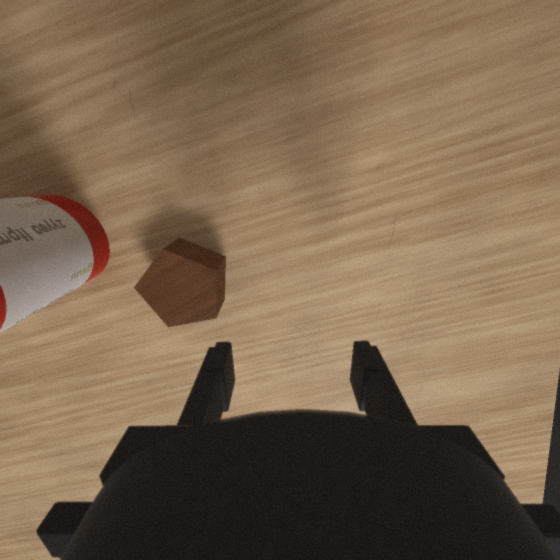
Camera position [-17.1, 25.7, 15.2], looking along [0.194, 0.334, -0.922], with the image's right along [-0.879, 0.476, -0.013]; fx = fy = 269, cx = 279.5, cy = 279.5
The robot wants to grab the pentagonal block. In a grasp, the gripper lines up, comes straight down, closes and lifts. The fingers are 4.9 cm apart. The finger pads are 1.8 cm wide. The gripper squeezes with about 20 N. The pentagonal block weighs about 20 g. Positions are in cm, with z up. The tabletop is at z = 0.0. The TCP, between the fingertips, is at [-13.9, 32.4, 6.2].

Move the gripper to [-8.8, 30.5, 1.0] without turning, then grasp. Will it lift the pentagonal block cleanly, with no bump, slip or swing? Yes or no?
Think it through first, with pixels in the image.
Open fingertips: [160, 314] and [241, 313]
Their height above the table: 1.0 cm
Way in: clear.
The fingers overlap it by 1.3 cm from their tips.
Width at the pads: 3.3 cm
Once gripped, the pads press on it about 20° from head-on.
Weight: about 20 g
Center of mass: [187, 283], 1.8 cm horizontally from the middle of where it's gripped
The pads can hold that.
Answer: Yes

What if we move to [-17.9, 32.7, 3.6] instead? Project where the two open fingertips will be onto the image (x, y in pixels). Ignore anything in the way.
[314, 299] and [417, 298]

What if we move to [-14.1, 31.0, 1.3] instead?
[237, 286] and [324, 285]

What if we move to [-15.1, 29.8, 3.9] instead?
[233, 277] and [341, 275]
